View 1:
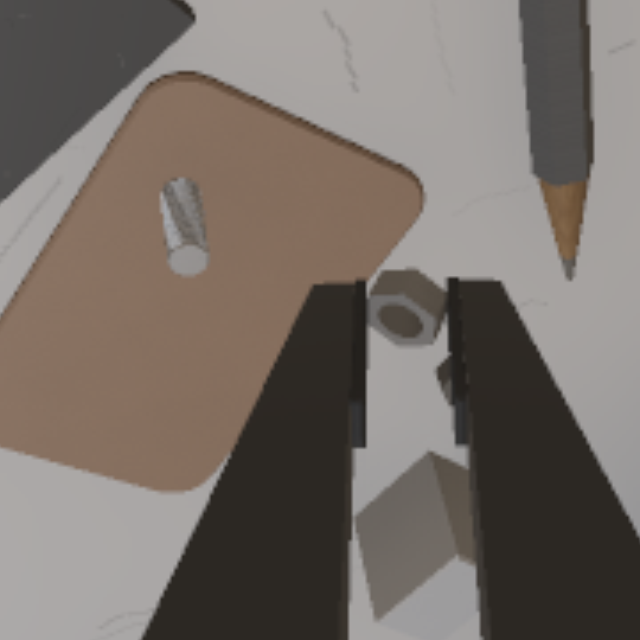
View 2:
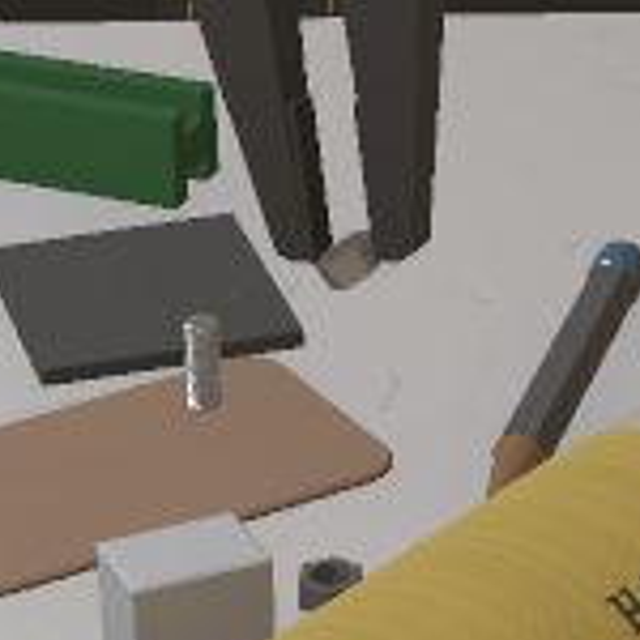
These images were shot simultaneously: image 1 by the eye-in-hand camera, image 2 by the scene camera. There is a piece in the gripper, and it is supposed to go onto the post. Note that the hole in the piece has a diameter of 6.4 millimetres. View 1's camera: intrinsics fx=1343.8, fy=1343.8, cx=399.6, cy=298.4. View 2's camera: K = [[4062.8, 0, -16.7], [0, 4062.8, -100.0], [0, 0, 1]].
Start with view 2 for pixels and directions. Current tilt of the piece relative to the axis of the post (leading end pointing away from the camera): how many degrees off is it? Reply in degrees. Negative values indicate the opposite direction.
-9
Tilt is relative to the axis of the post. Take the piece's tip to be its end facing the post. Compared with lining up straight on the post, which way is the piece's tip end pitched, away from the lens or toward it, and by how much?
Toward the lens, 9°
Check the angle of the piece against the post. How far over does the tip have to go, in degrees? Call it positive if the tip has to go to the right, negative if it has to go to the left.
-31°
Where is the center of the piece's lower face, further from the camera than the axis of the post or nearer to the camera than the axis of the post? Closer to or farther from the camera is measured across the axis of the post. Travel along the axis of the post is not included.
nearer
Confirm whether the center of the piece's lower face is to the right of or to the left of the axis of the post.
right
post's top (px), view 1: (188, 260)
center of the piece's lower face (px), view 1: (413, 294)
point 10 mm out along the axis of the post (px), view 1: (194, 308)
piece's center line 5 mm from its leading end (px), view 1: (400, 320)
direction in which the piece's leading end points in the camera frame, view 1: [0.36, -0.70, 0.62]
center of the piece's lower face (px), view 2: (359, 273)
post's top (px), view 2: (200, 321)
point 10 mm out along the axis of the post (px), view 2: (198, 267)
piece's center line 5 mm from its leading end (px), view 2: (342, 249)
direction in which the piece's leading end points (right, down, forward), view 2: [0.57, 0.81, 0.14]
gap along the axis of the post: 13.9 mm
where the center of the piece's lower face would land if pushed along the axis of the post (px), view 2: (361, 348)
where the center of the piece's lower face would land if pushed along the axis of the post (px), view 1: (394, 230)
